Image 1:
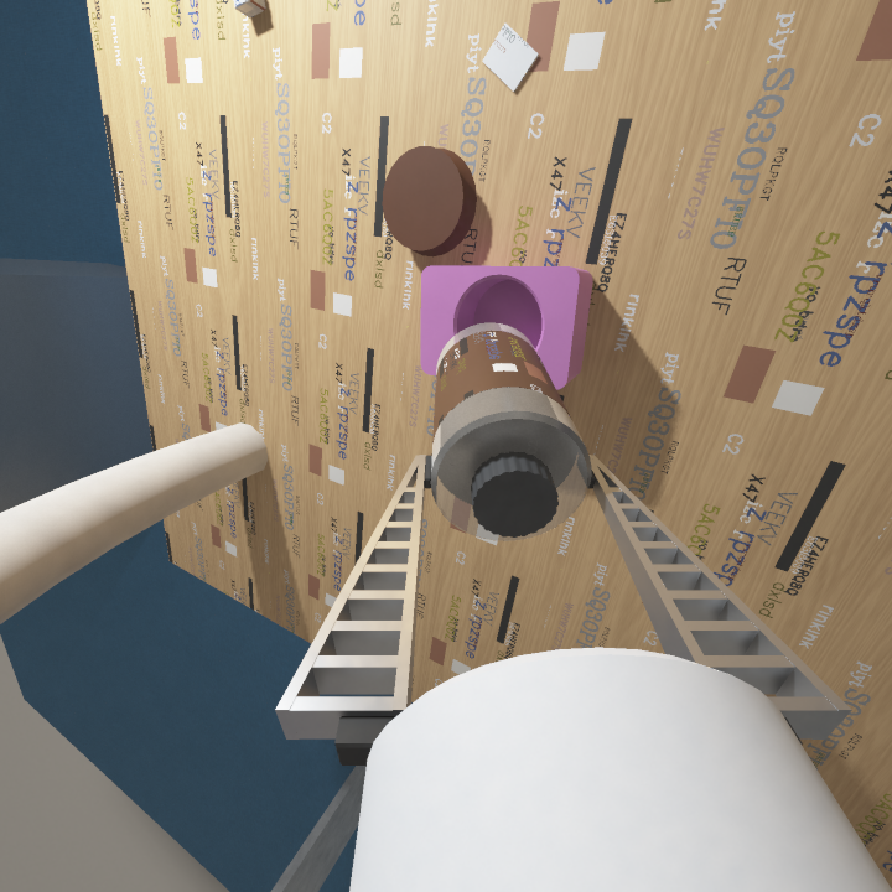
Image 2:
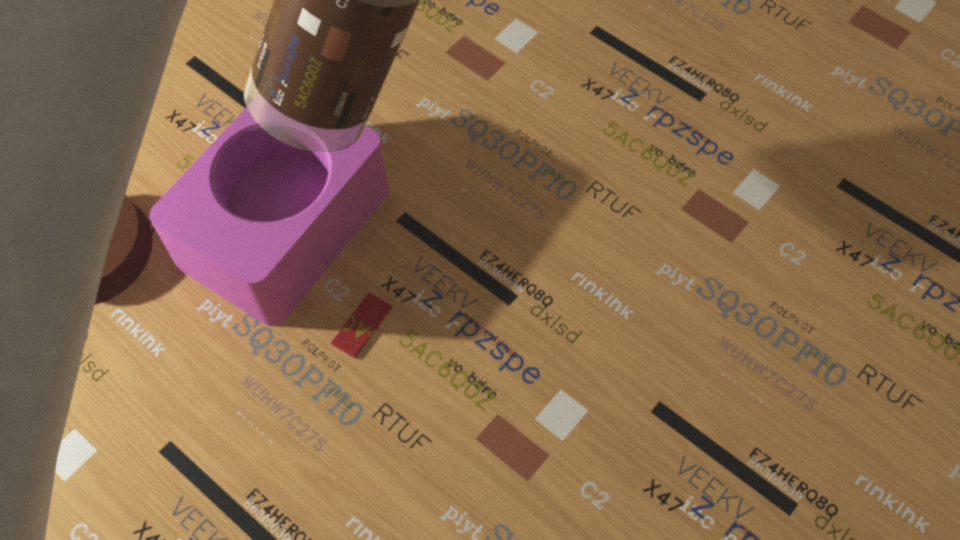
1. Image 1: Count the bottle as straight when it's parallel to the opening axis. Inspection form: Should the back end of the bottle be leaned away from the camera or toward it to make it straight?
The back end should be leaned 21° away from the camera.
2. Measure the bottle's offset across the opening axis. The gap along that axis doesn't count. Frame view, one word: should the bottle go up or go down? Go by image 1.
up
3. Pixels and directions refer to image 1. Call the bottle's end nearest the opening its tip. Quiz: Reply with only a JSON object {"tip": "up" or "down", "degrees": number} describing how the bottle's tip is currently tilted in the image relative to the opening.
{"tip": "up", "degrees": 20}
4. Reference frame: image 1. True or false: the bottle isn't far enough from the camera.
True
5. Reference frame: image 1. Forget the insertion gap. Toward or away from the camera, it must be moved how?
Away from the camera
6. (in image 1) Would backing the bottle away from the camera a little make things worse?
No
